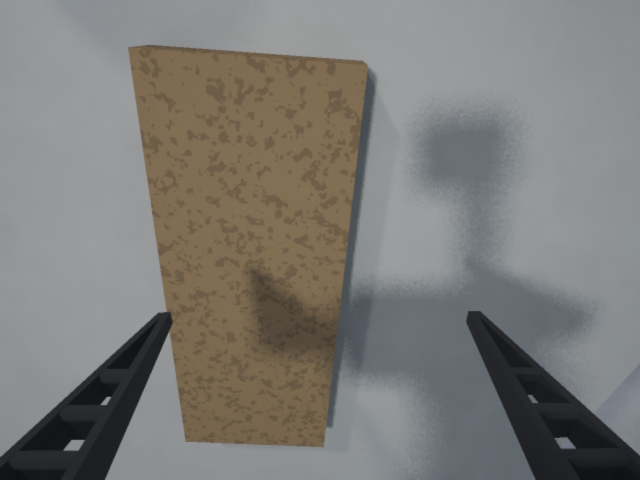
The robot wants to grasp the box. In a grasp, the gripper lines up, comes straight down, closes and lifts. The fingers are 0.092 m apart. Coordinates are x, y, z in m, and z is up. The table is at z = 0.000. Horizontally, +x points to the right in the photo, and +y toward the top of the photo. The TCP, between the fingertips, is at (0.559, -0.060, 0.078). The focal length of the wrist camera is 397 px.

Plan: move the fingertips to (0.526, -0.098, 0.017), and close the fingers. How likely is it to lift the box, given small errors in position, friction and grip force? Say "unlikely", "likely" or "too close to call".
too close to call
